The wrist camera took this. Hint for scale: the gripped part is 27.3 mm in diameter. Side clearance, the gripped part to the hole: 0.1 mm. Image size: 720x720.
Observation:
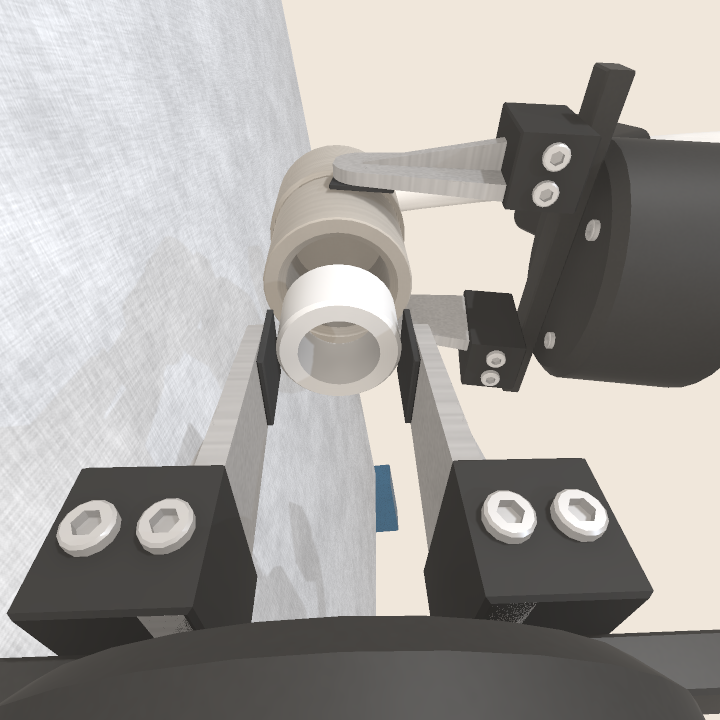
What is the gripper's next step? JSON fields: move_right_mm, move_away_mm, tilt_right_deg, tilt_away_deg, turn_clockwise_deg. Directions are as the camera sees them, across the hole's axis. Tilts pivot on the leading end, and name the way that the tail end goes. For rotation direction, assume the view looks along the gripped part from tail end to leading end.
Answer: {"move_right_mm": -0.1, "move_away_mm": 0.0, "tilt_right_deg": 0, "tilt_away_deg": 0, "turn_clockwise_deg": 0}
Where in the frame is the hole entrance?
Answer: (338, 289)
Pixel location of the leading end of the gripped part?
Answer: (338, 314)
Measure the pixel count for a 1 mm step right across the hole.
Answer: 3.8
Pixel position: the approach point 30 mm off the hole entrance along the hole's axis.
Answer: (338, 365)
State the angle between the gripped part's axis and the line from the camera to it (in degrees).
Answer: 35 degrees
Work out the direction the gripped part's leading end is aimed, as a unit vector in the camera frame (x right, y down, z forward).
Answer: [-0.04, -0.66, 0.75]
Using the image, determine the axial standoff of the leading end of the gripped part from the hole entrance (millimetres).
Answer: 11 mm
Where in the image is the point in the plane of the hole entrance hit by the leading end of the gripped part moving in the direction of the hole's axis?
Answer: (338, 289)
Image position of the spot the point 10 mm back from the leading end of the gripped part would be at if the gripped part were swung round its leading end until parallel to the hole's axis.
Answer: (339, 340)
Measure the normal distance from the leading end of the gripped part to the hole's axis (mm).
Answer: 0 mm
